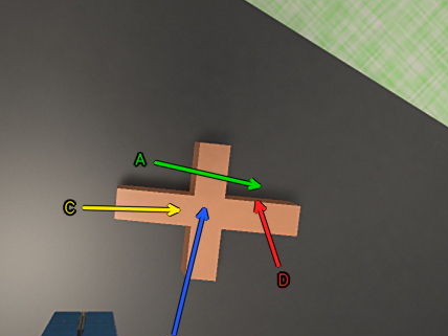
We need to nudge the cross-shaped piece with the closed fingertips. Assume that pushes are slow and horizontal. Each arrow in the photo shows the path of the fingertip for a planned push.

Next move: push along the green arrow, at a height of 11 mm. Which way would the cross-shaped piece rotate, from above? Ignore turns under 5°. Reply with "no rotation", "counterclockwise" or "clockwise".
clockwise
